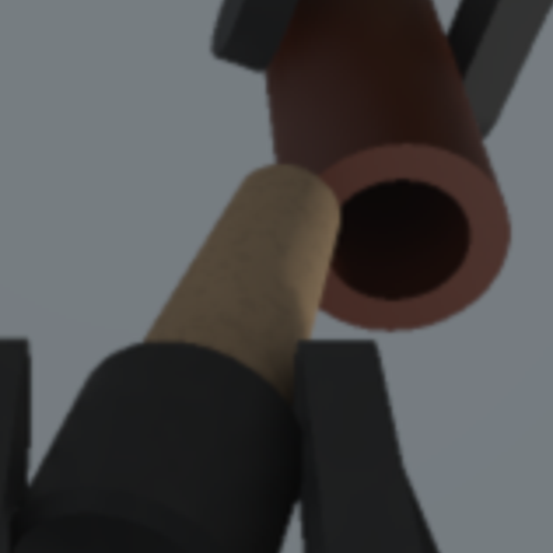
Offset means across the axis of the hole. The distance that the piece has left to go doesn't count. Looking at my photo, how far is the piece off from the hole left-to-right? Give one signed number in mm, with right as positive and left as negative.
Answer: -8 mm

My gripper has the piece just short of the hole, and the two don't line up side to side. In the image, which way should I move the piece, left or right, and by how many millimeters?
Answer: Right, 8 mm

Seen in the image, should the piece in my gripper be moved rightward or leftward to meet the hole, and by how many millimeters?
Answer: Rightward, 8 mm

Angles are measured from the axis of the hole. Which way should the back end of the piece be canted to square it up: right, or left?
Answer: It should be canted right.

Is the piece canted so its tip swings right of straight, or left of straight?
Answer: Right

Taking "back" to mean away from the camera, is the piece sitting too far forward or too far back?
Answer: too far forward

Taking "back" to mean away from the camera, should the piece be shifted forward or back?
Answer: back

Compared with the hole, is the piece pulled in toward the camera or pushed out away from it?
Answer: Pulled in
